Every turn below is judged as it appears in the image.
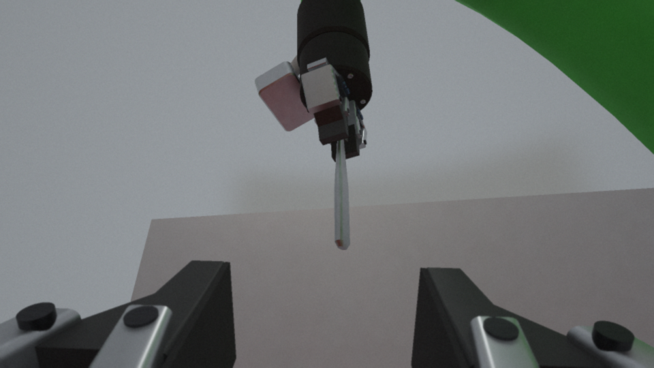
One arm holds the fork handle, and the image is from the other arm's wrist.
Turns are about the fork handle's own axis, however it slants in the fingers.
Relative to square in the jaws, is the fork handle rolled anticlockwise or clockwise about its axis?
Anticlockwise
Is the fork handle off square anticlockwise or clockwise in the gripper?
Anticlockwise
